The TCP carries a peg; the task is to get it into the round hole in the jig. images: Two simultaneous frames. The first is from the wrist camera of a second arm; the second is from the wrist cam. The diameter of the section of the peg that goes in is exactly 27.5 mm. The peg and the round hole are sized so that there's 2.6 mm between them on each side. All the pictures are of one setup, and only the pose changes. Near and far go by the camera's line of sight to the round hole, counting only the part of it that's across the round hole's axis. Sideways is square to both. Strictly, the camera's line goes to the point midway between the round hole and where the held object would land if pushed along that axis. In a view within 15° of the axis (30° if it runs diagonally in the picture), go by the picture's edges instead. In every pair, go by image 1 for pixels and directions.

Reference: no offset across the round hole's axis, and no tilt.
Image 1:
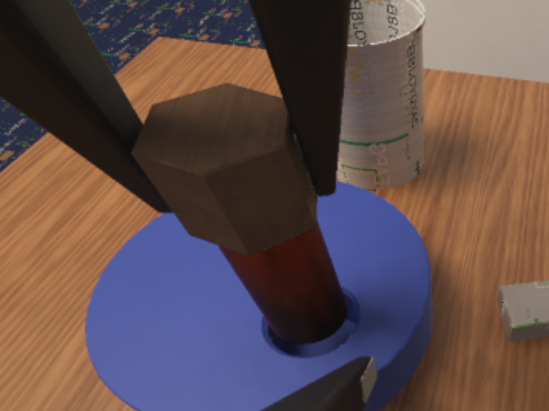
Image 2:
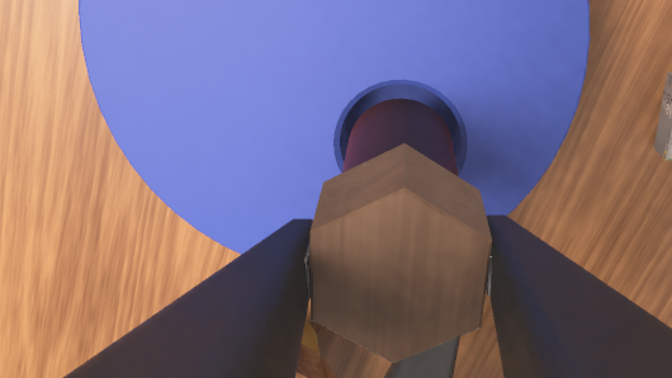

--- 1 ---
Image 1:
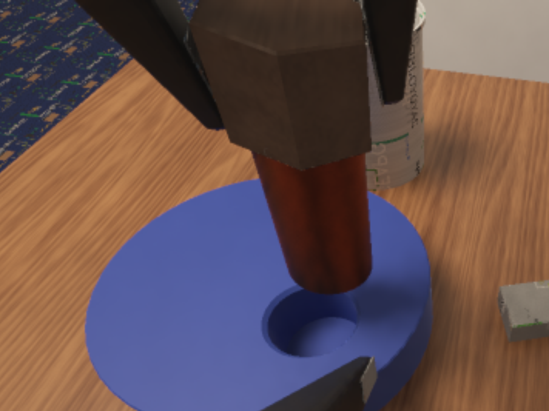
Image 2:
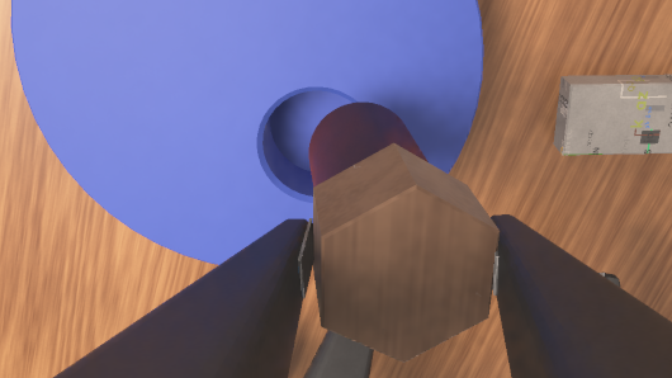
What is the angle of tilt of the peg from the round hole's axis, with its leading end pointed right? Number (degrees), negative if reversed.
-7
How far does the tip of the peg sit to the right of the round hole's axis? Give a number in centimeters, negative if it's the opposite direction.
1.3
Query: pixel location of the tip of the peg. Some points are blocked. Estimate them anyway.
(331, 267)

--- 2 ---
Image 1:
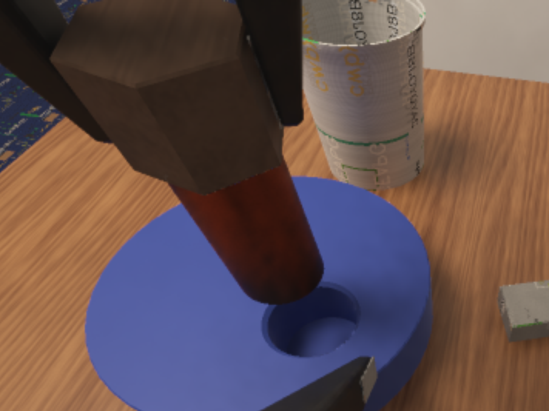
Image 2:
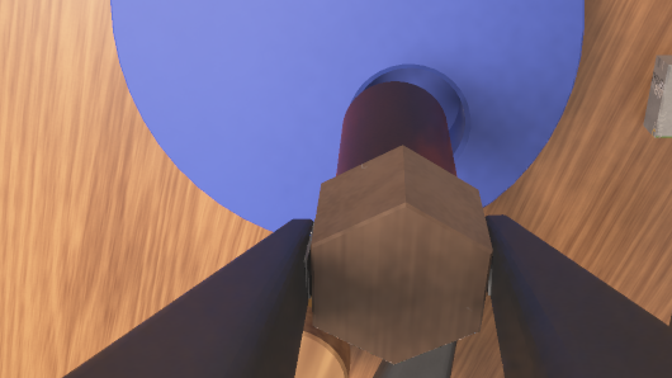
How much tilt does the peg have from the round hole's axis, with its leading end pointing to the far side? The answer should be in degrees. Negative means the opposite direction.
3
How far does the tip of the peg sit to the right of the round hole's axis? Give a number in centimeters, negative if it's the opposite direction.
-0.2
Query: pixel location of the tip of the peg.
(283, 274)

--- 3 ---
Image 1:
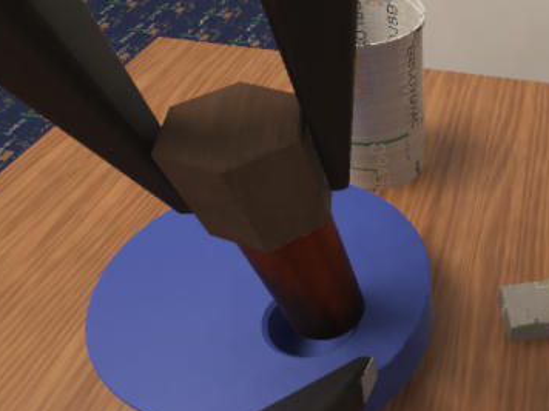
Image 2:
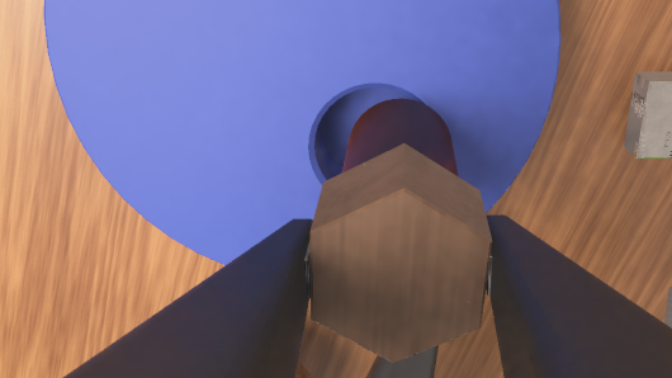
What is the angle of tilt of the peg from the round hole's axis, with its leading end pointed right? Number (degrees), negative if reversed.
3
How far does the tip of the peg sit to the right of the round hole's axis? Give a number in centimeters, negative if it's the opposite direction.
0.7
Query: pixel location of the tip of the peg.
(329, 312)
